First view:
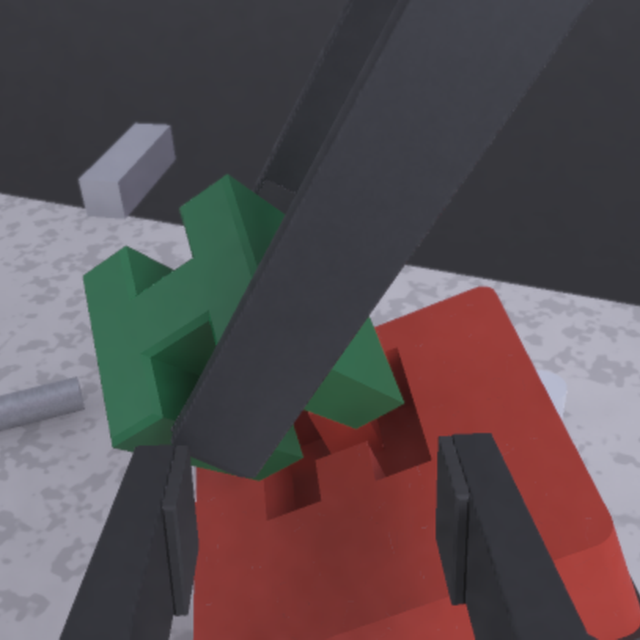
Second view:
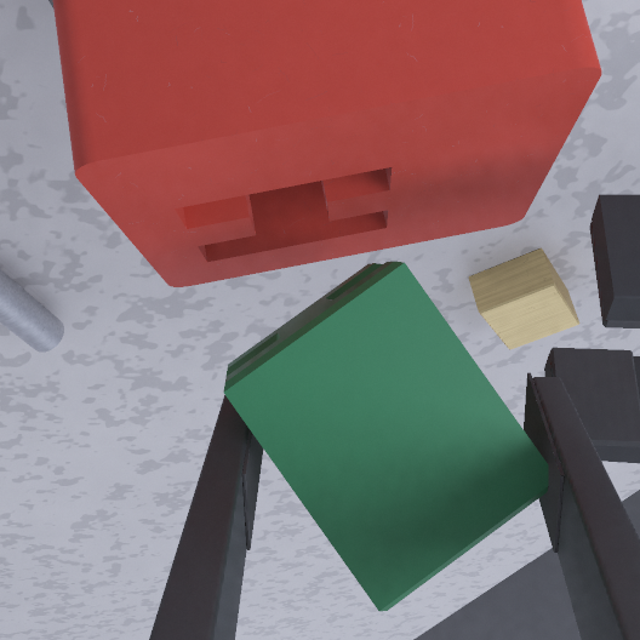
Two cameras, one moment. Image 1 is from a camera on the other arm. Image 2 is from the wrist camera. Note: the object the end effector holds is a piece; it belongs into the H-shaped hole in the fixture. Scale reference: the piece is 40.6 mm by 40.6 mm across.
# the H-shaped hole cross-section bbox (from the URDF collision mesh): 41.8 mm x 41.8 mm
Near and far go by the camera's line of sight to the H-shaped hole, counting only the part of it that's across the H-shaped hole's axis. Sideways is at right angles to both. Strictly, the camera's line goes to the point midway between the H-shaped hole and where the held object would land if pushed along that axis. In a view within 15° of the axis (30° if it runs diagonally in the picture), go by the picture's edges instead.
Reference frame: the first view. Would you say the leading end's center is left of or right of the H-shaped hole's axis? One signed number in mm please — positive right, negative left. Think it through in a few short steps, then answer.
Leading end at [306, 368], H-shaped hole at [336, 427]
Gap along the axis ≈ 21.0 mm
Pushed straight in, it lands at [338, 424]
Its miss has a component of 3.2 px right
Scale that way ≈ 3.93 px/mm
Offset = 3.2 / 3.93 = 0.8 mm
Answer: +0.8
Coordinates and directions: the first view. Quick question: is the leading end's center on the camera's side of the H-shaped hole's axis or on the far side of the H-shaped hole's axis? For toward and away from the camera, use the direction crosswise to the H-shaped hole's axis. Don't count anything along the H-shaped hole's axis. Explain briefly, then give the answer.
The first view: leading end at [306, 368], H-shaped hole at [336, 427]
The second view: leading end at [304, 317], H-shaped hole at [290, 219]
Let g be the gap along the axis, d the offset away from the first view's camera, and s the offset to the right in the first view
s ≈ 0.8 mm
In the first view it looks 15.9 mm out along the axis: 0.73 g + 0.69 d = 15.9
In the second view it looks -1.0 mm across the axis (right is positive): -0.97 d - 0.25 s = -1.0
Solving: g = 21.0 mm, d = 0.8 mm
Answer: Far side
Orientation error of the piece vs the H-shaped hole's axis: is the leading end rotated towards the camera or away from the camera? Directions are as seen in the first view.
Away
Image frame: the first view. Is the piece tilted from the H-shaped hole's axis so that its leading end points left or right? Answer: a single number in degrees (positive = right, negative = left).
+20
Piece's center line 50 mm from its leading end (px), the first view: [170, 306]
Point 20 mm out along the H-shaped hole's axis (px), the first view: [306, 374]
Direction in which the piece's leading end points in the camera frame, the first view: [0.52, 0.34, 0.78]
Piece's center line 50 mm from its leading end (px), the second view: [447, 518]
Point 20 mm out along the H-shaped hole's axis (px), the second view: [307, 311]
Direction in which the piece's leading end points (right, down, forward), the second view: [-0.58, -0.82, 0.00]
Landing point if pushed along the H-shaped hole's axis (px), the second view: [285, 219]
